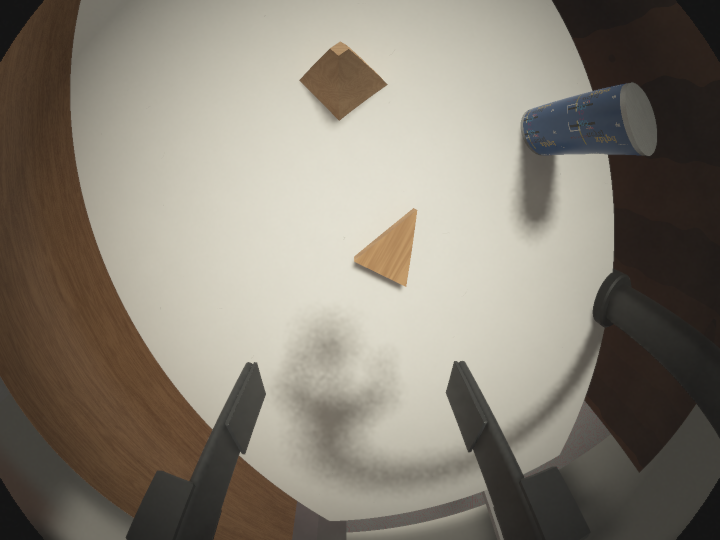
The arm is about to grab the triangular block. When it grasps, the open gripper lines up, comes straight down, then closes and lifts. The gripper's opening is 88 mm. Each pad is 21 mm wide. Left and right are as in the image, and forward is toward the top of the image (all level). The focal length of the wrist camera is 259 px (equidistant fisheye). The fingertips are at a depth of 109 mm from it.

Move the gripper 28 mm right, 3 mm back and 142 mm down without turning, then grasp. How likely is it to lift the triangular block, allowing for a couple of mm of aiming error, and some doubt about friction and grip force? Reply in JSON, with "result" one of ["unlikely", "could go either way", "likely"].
{"result": "could go either way"}

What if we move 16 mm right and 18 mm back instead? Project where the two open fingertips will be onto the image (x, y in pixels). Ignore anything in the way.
(300, 406) and (471, 398)

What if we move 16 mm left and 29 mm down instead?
(250, 342) and (405, 344)
